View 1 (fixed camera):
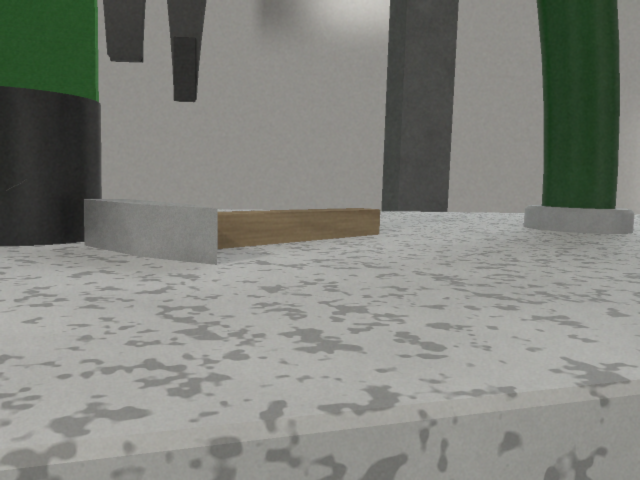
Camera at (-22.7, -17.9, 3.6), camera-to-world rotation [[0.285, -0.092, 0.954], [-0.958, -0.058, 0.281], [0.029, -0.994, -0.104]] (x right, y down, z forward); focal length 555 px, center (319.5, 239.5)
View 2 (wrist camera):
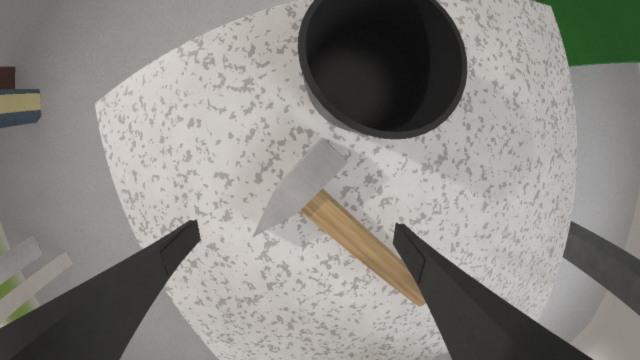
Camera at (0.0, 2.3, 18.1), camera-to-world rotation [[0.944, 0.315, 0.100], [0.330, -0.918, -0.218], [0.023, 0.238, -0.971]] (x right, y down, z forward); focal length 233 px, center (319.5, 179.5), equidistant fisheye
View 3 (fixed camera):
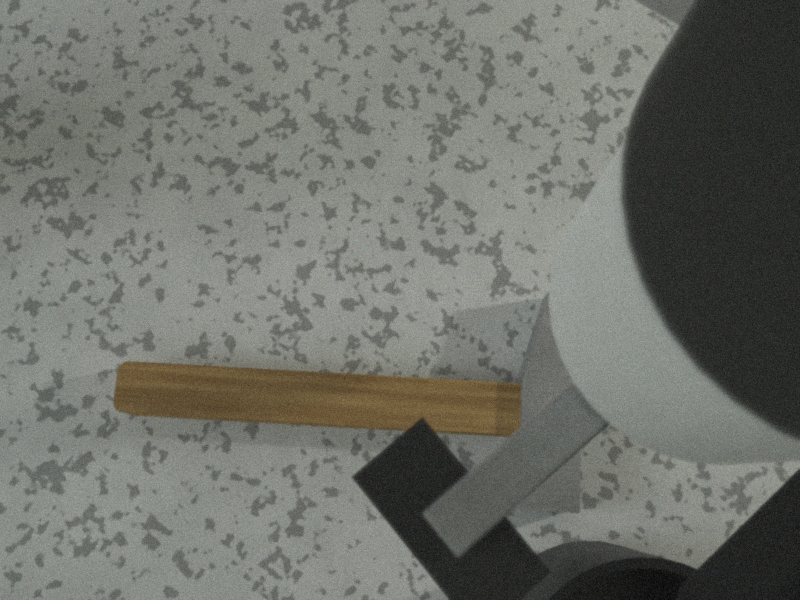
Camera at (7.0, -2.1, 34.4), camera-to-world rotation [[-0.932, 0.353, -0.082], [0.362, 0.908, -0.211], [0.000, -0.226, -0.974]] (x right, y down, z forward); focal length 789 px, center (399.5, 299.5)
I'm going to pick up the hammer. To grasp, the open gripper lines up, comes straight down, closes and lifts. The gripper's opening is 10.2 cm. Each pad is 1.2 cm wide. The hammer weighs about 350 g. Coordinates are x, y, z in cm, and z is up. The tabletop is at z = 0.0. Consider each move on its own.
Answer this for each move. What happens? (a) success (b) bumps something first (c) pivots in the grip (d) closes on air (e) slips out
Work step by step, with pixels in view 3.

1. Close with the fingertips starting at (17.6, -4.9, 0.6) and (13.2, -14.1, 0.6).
Open fingertips: (138, 515) and (173, 277)
Their height above the table: 0.6 cm
Way in: clear.
The fingers overlap it by 1.2 cm from their tips.
Width at the pads: 2.0 cm
Once gripped, the pads press on it head-on.
Weight: about 350 g
Center of mass: (521, 417), 15.6 cm horizontally from the middle of where it's gripped
That's more twist than the pads can resist.
Answer: c

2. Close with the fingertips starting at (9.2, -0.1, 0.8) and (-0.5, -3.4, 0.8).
Open fingertips: (369, 549) and (554, 389)
Their height above the table: 0.8 cm
Way in: a finger hits the hammer at (552, 374).
Answer: b

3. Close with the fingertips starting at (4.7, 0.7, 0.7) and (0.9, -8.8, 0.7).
Open fingertips: (477, 528) and (475, 287)
Their height above the table: 0.7 cm
Way in: clear.
The fingers overlap it by 1.1 cm from their tips.
Width at the pads: 2.1 cm
Once gripped, the pads press on it head-on.
Weight: about 350 g
Center of mass: (521, 417), 1.9 cm horizontally from the middle of where it's gripped
The pads can hold that.
Answer: a

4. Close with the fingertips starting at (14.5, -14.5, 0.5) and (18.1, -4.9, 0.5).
Open fingertips: (142, 280) and (126, 518)
Their height above the table: 0.5 cm
Way in: clear.
The fingers overlap it by 1.2 cm from their tips.
Width at the pads: 2.0 cm
Once gripped, the pads press on it head-on.
Weight: about 350 g
Center of mass: (521, 417), 16.6 cm horizontally from the middle of where it's gripped
That's more twist than the pads can resist.
Answer: c

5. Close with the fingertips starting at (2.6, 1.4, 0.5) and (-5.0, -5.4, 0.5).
Open fingertips: (530, 525) and (626, 310)
Their height above the table: 0.5 cm
Way in: a finger hits the mug at (582, 574).
Answer: b
